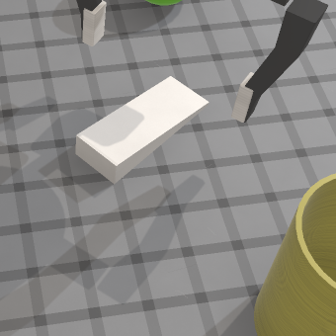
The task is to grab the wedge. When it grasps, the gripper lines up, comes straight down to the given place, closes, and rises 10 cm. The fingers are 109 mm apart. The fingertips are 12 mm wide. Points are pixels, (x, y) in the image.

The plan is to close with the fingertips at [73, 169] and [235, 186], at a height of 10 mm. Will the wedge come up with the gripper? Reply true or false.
false
